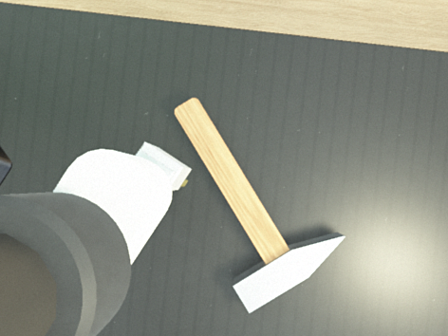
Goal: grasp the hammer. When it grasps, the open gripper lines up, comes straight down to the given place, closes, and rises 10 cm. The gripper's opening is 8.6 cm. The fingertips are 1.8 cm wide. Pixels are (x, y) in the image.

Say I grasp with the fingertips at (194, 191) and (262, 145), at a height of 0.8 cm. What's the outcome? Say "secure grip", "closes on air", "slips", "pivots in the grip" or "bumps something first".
pivots in the grip
